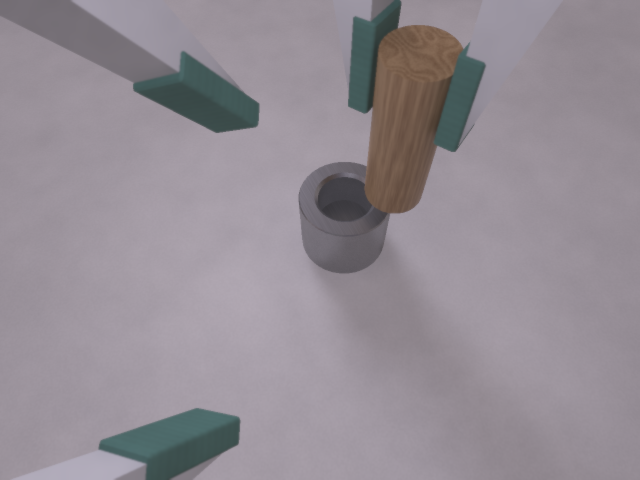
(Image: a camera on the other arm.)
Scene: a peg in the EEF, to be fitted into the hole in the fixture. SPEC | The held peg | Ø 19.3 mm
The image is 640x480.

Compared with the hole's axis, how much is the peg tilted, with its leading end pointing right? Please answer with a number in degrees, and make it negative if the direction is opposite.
0

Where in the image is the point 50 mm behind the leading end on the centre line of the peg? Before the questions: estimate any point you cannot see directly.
[418, 65]

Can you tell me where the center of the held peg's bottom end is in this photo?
[393, 189]

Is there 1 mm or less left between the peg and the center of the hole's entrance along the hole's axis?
No

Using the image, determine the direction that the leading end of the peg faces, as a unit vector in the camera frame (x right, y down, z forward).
[0.02, 0.48, 0.88]

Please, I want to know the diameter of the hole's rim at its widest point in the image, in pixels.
55 px

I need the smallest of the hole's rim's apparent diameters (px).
44 px

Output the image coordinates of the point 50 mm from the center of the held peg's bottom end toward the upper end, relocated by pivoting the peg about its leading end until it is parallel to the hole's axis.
[420, 57]

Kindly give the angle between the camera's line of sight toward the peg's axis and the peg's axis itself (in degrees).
36 degrees

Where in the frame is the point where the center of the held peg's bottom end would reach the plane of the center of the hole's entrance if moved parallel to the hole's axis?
[390, 201]

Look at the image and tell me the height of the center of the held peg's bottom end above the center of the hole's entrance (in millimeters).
7.1 mm

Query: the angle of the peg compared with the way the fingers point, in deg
6 degrees

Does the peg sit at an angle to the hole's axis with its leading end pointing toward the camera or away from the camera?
Away

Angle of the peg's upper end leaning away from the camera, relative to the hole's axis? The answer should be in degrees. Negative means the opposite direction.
-4

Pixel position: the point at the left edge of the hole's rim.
[318, 193]

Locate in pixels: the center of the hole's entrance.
[345, 196]

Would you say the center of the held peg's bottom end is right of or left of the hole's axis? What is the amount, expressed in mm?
Right, 16.0 mm

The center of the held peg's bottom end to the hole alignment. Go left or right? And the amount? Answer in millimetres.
Left, 16.0 mm

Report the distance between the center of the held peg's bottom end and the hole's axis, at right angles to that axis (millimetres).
16.0 mm
